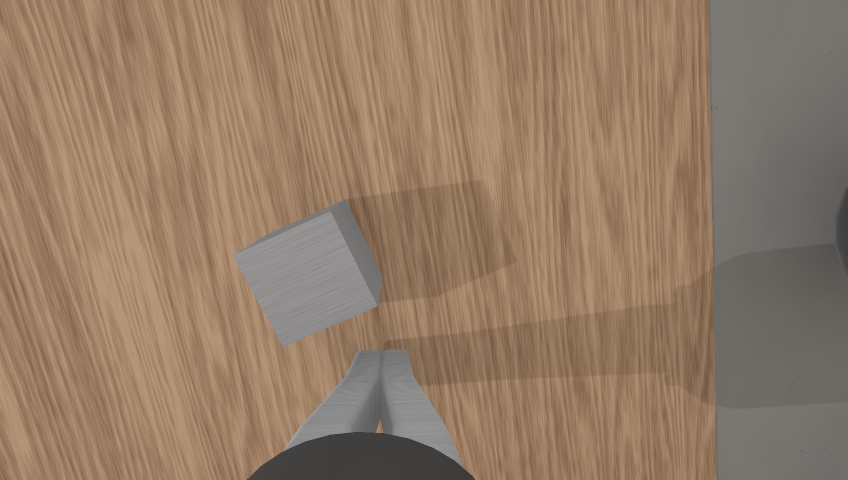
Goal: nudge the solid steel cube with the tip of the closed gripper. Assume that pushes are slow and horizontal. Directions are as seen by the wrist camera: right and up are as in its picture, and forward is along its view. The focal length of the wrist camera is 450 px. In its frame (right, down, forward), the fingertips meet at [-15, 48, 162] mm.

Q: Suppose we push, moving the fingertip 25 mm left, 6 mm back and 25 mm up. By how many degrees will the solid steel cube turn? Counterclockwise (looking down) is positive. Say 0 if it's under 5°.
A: -24

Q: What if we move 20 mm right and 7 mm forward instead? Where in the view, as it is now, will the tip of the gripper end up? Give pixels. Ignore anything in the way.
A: [436, 367]
